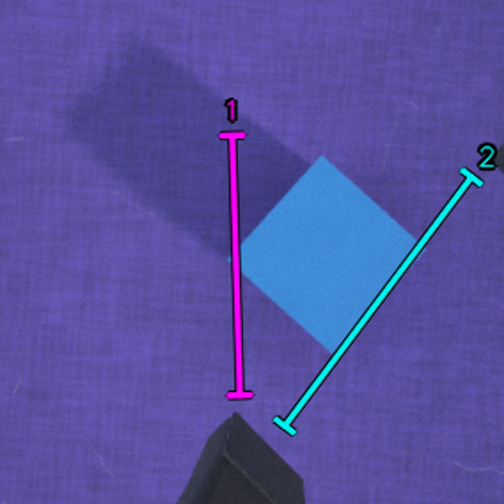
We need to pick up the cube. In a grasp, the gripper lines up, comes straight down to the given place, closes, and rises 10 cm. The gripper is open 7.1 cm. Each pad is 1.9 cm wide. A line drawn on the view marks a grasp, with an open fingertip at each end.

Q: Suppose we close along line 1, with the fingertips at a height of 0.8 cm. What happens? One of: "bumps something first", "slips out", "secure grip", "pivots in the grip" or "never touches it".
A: slips out
